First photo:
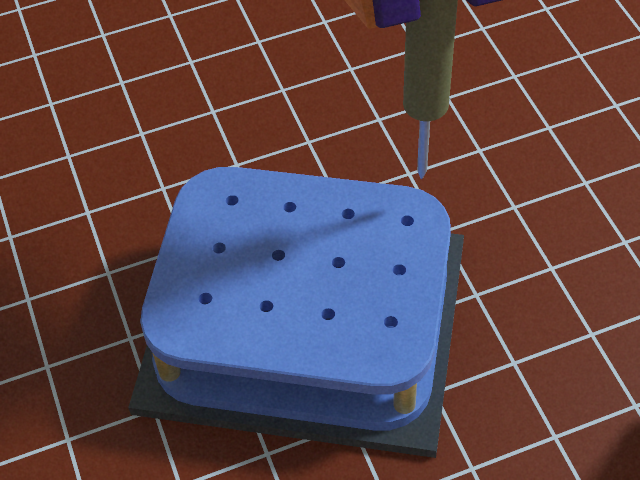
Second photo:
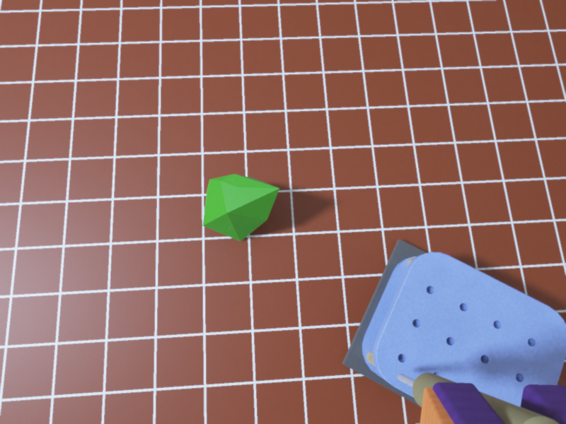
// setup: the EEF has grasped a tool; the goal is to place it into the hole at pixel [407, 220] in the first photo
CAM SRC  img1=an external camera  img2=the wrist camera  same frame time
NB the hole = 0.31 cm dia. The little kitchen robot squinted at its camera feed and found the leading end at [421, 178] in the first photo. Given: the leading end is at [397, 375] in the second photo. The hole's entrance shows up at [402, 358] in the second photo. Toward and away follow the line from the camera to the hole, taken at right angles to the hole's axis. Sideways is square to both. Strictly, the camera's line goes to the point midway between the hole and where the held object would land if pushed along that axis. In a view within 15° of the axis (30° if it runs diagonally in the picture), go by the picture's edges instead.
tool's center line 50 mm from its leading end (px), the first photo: [430, 24]
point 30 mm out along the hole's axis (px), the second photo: [437, 374]
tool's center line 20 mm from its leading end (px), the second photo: [420, 386]
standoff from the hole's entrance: 9 mm
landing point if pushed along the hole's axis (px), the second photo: [389, 370]
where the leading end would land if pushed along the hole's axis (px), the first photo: [420, 201]
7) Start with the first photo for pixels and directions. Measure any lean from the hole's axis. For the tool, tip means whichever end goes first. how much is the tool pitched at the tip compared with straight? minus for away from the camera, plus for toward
-2°
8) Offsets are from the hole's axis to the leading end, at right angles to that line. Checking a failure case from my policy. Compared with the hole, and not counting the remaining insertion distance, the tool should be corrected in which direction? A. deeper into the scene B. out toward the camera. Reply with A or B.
B
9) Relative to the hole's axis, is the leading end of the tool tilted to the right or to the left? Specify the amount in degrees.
0°
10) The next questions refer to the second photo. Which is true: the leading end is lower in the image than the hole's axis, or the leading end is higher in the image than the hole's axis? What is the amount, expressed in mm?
lower, 6 mm
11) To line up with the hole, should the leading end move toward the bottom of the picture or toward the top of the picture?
up
